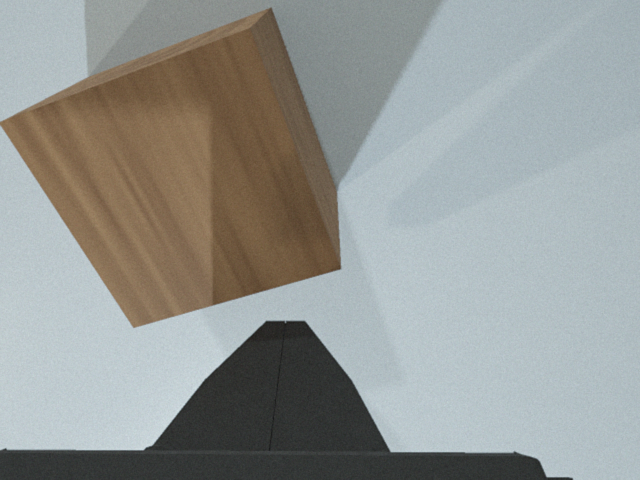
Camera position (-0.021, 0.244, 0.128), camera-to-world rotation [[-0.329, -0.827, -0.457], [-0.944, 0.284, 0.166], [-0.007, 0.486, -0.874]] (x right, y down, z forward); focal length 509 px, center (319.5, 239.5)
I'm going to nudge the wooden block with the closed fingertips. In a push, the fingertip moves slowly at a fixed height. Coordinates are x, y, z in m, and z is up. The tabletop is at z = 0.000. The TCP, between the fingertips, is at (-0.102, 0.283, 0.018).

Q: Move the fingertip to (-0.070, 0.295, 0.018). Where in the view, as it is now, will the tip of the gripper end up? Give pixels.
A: (197, 244)

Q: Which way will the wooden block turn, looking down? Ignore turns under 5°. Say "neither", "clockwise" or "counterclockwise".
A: clockwise
